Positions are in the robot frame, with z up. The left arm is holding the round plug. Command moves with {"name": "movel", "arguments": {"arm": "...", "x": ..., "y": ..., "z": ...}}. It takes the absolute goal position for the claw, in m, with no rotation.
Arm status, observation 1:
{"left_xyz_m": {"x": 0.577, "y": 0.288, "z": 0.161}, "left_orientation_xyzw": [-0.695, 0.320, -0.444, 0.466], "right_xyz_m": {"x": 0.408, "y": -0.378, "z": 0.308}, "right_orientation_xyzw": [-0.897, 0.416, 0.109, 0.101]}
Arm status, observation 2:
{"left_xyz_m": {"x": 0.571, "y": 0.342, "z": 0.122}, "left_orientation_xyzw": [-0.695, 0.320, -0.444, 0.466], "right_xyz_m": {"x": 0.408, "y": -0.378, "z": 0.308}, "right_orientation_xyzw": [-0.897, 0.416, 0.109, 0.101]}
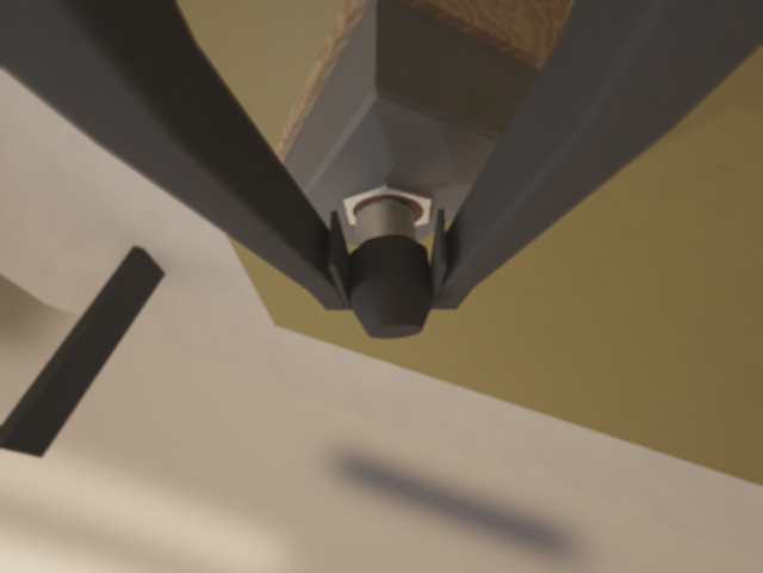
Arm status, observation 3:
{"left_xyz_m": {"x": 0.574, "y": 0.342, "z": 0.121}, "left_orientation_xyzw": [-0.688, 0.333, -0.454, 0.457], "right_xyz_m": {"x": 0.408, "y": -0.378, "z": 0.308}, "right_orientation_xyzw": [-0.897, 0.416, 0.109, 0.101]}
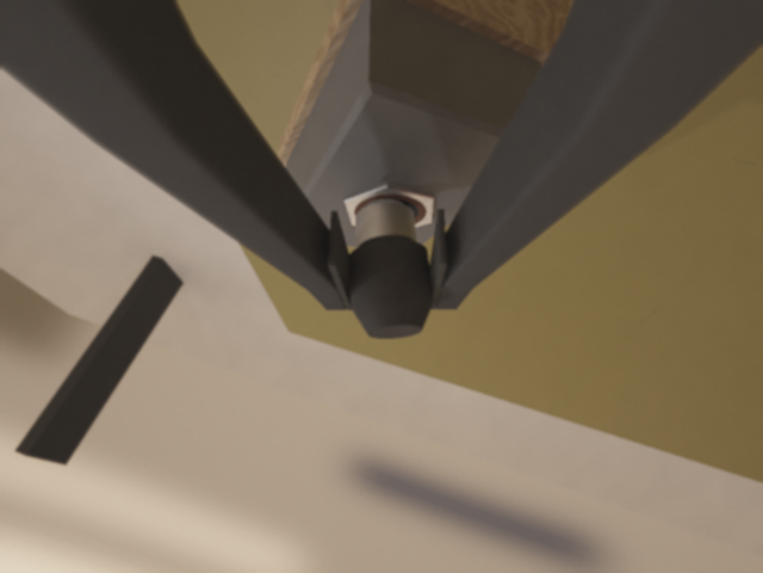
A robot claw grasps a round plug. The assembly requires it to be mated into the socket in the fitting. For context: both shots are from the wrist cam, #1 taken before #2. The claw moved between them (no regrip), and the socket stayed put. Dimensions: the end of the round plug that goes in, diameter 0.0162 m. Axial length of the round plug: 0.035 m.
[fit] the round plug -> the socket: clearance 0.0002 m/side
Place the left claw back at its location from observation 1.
{"name": "movel", "arguments": {"arm": "left", "x": 0.577, "y": 0.288, "z": 0.161}}

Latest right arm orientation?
[-0.897, 0.416, 0.109, 0.101]

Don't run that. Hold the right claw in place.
{"name": "movel", "arguments": {"arm": "right", "x": 0.408, "y": -0.378, "z": 0.308}}
